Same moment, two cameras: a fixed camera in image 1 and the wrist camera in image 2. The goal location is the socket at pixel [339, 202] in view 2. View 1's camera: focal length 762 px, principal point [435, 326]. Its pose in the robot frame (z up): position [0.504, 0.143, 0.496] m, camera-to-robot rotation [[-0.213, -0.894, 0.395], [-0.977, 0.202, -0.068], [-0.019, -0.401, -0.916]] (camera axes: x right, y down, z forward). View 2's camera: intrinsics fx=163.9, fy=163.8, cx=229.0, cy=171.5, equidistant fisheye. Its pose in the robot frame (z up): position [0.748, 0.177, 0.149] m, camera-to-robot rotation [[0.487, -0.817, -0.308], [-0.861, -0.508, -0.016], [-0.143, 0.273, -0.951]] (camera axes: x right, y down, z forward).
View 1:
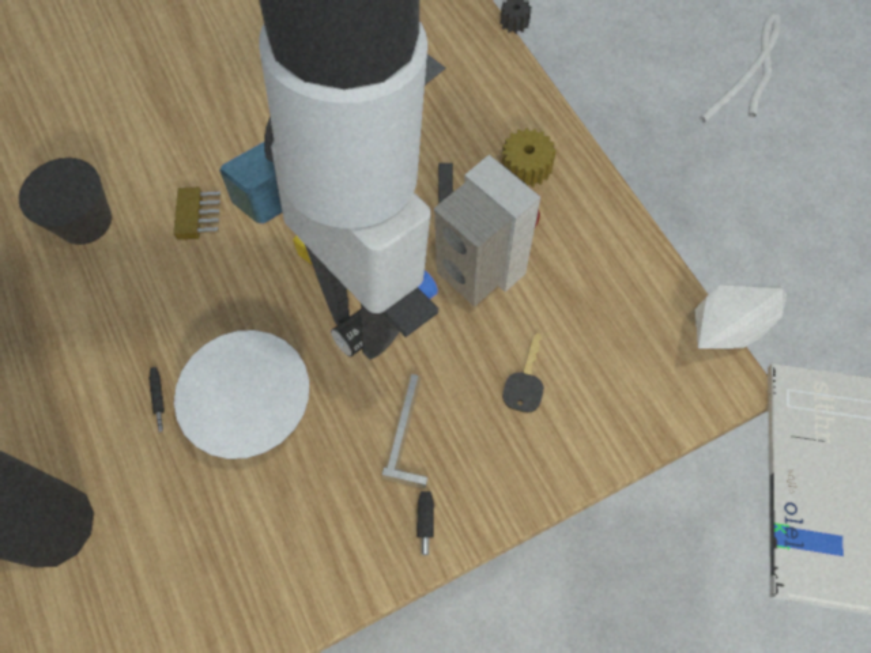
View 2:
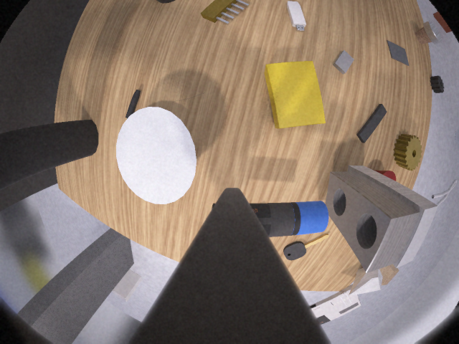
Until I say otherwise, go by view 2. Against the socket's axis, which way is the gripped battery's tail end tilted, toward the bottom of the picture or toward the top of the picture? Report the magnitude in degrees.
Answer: 2° down
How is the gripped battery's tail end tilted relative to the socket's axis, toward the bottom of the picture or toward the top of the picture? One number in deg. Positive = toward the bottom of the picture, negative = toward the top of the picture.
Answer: 2
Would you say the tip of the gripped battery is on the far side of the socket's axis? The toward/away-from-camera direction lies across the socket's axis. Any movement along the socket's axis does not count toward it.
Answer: no
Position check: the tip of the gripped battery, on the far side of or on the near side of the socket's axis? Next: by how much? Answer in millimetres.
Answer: 16.8 mm to the near side
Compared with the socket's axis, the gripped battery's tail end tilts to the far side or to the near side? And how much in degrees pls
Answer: 7° to the near side
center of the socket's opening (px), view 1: [454, 271]
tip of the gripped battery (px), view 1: [426, 281]
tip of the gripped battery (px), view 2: [320, 216]
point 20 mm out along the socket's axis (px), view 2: [317, 203]
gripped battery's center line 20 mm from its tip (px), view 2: [293, 218]
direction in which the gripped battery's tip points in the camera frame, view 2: [1.00, 0.00, -0.02]
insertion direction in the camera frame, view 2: [0.99, 0.00, -0.15]
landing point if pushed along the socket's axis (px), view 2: [350, 214]
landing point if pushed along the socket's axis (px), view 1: [454, 257]
